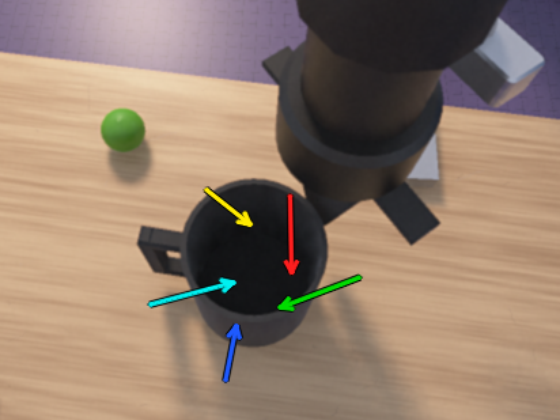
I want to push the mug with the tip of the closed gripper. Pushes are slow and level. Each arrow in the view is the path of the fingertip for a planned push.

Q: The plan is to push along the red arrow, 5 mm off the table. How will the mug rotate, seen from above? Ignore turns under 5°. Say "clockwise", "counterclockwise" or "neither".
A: clockwise

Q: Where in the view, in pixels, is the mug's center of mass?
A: (244, 270)

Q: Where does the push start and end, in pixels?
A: From (290, 195) to (291, 272)
